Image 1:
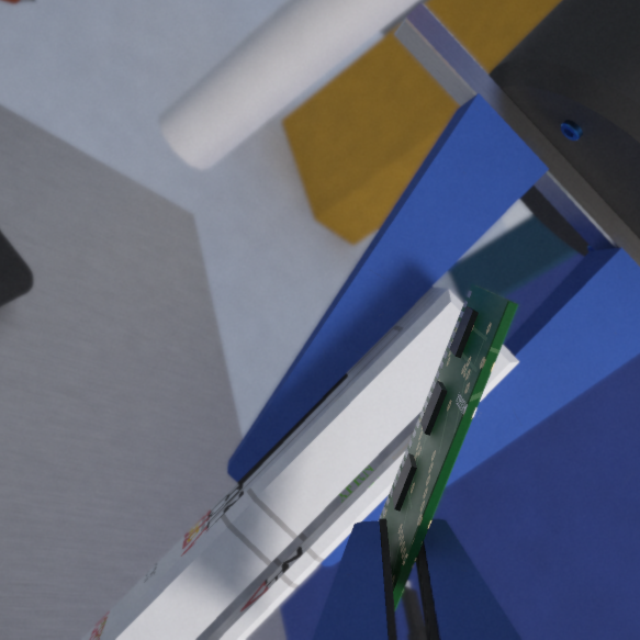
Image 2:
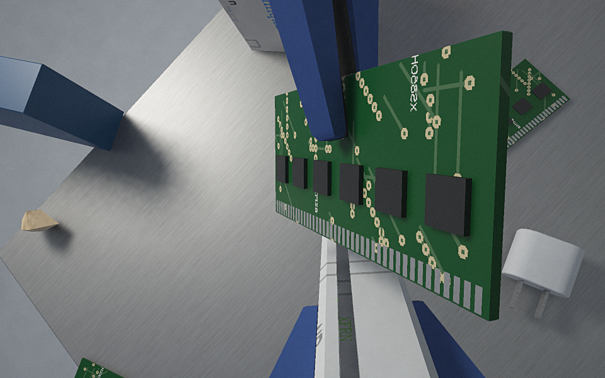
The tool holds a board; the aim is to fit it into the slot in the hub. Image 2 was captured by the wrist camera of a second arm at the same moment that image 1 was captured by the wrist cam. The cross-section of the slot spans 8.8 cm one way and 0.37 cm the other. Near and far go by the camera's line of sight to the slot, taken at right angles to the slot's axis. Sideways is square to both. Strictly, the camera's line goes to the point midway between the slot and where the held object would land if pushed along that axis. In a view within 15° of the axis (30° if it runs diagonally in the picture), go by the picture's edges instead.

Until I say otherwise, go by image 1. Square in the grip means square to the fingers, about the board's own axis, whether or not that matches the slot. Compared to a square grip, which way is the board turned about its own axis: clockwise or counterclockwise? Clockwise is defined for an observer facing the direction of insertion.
Clockwise

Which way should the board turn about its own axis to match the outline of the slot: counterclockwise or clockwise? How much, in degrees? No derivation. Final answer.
25 deg clockwise

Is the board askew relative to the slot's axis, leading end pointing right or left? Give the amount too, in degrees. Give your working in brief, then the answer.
Leading end at (393, 494)
30 mm back along its center line: (402, 561)
If it were straight, that would be at (433, 552)
The difference has a component of 31.3 px left
At about 6.53 px/mm, that's 31.3 / 6.53 = 4.8 mm
Its tail end leans asin(4.8 / 30) = 9° that way, so its leading end points right
So: 9 deg right

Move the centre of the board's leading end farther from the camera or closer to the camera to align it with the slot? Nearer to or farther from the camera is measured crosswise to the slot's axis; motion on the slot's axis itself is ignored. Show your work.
Image 1: leading end at (393, 494), slot at (321, 523)
Image 2: leading end at (340, 243), slot at (344, 284)
Let g be the gap along the axis, d the offset away from image 1's camera, and s the offset to the right in image 1
s ≈ 15.5 mm
In image 1 it looks -0.6 mm out along the axis: 0.34 g + 0.93 d - 0.13 s = -0.6
In image 2 it looks 8.6 mm out along the axis: 0.89 g + 0.15 d - 0.43 s = 8.6
Solving: g = 18.0 mm, d = -5.1 mm
So: Farther

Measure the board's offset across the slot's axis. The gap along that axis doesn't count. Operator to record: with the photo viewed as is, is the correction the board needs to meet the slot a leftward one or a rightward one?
Leftward

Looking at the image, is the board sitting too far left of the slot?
No

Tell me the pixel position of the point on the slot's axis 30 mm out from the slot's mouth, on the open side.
(341, 580)

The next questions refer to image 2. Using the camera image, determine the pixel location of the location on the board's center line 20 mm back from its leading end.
(341, 149)

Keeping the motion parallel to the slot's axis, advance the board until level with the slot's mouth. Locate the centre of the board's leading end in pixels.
(345, 318)

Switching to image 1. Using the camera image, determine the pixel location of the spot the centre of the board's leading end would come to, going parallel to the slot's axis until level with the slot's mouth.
(375, 469)

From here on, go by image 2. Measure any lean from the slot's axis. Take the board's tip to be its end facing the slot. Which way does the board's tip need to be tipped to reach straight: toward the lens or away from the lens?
Away from the lens, by 8°.

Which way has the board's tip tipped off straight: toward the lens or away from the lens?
Toward the lens, by 8°.

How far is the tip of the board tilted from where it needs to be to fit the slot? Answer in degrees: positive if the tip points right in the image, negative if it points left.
-5°

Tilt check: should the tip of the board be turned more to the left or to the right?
right
